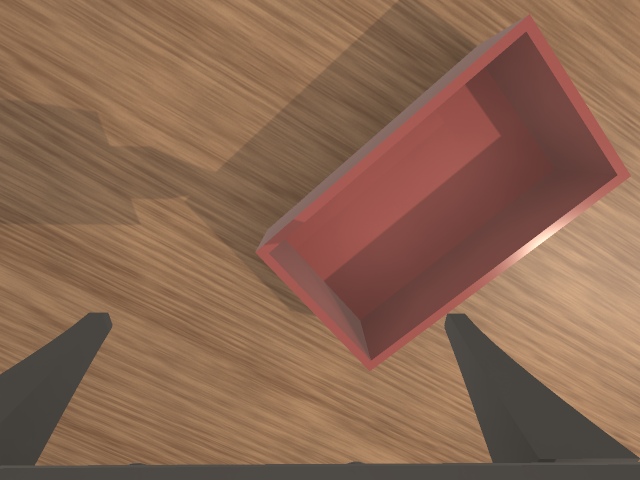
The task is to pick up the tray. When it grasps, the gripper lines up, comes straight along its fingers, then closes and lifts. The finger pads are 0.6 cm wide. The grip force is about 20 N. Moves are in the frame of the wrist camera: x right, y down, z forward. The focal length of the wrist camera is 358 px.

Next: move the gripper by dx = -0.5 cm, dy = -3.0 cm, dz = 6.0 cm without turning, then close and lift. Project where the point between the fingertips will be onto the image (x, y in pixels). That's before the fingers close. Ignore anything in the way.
(282, 227)

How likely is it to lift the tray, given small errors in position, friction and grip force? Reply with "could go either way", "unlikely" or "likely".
likely

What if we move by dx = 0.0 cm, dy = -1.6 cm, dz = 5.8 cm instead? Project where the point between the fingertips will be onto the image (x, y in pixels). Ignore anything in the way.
(293, 257)

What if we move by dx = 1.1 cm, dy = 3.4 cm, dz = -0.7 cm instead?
(315, 441)

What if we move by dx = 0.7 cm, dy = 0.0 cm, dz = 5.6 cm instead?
(307, 292)

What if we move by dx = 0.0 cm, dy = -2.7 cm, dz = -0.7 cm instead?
(276, 228)
